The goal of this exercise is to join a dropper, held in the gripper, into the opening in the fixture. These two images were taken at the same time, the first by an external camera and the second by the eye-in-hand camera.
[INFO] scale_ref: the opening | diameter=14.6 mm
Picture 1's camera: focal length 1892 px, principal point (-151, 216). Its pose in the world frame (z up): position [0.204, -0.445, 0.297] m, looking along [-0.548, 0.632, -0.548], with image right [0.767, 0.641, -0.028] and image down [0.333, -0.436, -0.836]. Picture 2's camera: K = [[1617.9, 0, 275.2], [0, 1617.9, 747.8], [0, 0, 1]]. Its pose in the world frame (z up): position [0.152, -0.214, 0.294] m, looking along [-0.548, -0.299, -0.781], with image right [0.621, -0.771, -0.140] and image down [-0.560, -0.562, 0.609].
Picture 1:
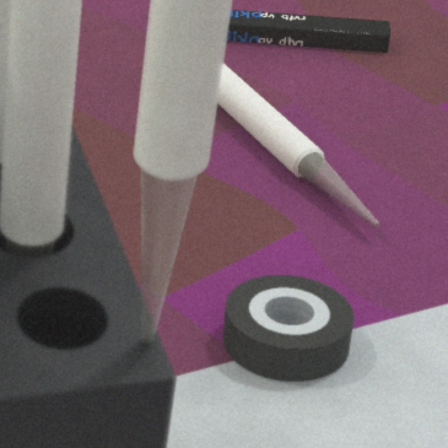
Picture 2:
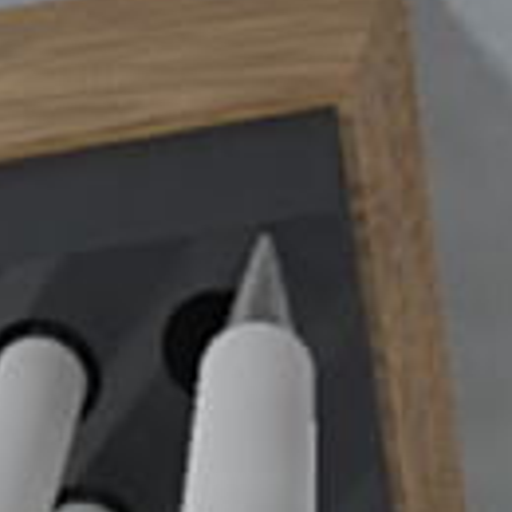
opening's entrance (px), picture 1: (62, 318)
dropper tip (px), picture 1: (147, 339)
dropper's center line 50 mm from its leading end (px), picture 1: (180, 81)
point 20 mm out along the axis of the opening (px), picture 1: (70, 222)
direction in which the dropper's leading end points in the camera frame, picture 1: [0.01, 0.76, 0.65]
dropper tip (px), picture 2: (265, 241)
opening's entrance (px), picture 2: (222, 348)
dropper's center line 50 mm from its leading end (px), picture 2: (253, 438)
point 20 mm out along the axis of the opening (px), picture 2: (213, 422)
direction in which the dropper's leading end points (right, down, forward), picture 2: [0.02, -0.60, 0.80]
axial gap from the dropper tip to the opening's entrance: 0 mm
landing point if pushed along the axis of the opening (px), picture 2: (265, 240)
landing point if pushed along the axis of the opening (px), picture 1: (147, 340)
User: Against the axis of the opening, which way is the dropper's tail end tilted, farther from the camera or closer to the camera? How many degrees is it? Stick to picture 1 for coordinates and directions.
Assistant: 0 deg
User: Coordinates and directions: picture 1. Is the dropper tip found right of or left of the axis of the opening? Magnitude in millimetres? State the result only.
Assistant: right, 14 mm
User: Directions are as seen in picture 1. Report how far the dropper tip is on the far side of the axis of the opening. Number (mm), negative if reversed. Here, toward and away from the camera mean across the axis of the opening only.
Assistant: -3
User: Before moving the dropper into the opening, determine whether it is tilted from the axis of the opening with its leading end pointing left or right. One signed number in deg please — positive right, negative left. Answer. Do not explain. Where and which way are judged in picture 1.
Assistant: 0
